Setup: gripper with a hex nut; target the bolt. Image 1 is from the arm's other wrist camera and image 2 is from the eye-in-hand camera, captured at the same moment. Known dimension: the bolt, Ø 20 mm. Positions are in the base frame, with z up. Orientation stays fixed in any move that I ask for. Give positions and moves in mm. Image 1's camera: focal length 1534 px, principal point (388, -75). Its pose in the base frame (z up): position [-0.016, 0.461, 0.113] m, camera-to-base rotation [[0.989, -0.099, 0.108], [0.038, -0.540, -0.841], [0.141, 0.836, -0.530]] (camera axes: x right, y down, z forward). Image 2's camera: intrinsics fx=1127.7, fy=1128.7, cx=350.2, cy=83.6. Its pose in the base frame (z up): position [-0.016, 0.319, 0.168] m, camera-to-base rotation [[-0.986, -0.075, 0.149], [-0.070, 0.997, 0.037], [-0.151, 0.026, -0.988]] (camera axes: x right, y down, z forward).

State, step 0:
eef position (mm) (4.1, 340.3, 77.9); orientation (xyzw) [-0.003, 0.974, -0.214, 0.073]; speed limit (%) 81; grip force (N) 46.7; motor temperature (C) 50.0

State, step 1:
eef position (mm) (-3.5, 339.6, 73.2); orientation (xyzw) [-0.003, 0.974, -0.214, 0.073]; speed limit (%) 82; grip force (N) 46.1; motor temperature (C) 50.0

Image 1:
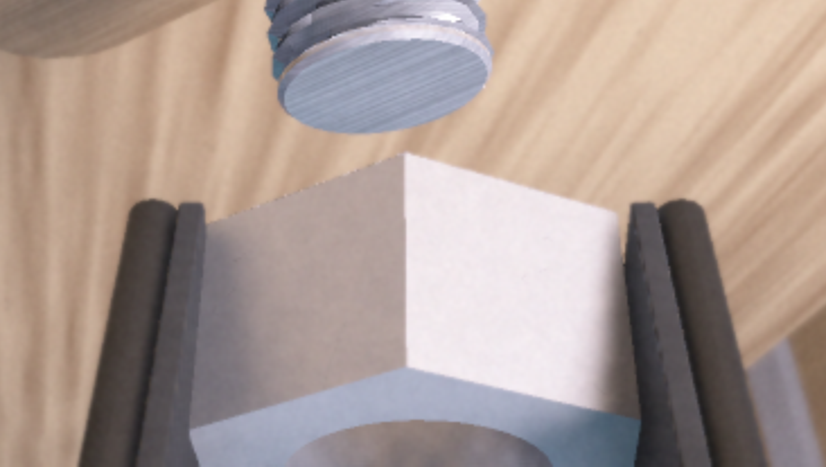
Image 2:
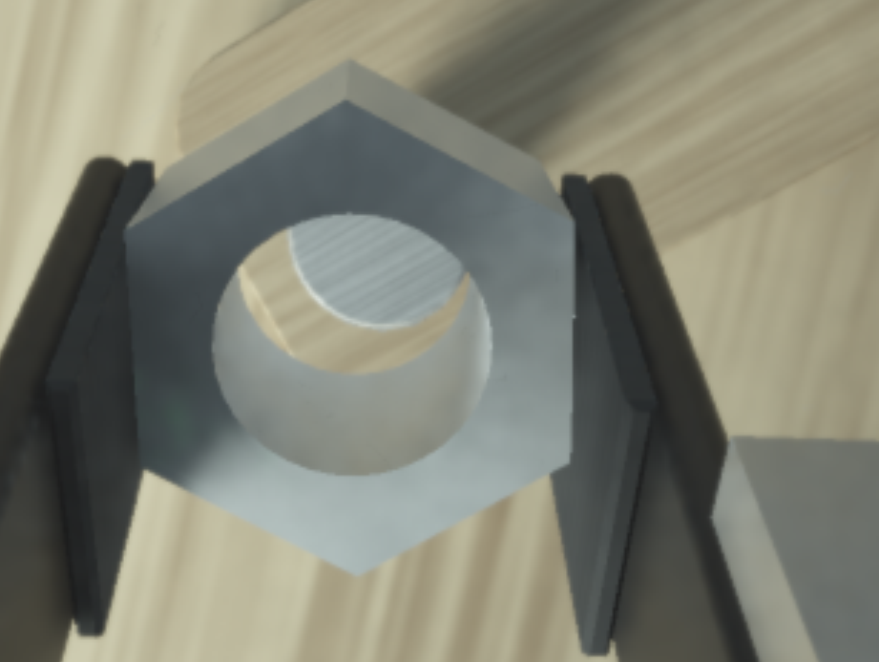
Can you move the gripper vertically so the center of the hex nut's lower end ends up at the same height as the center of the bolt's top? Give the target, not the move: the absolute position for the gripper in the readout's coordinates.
(-3.5, 339.6, 56.1)
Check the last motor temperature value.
50.0 C
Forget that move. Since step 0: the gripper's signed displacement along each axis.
(-7.6, -0.7, -4.7)
